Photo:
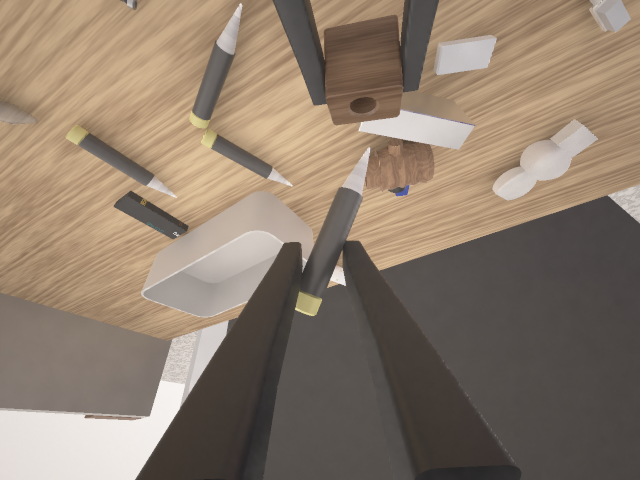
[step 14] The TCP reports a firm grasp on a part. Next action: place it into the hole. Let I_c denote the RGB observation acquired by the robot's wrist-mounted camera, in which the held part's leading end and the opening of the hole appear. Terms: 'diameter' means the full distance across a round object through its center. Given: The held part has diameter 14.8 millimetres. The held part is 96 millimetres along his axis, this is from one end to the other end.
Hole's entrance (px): [363, 107]
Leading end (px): [369, 148]
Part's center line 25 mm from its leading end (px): [353, 187]
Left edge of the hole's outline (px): [349, 109]
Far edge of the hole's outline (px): [363, 115]
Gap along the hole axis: 25.3 mm
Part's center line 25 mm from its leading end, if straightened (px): [371, 191]
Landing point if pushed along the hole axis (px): [367, 106]
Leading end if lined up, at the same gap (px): [365, 148]
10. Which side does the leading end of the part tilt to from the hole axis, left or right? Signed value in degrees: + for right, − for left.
23.3
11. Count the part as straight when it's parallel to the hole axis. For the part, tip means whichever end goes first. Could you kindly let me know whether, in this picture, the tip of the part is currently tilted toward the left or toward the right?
The tip is tilted toward the right.
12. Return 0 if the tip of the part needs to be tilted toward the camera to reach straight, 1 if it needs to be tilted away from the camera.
0
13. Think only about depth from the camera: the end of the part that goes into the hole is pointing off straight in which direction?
Away from the camera
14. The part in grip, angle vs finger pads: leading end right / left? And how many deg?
Right, 24.1°
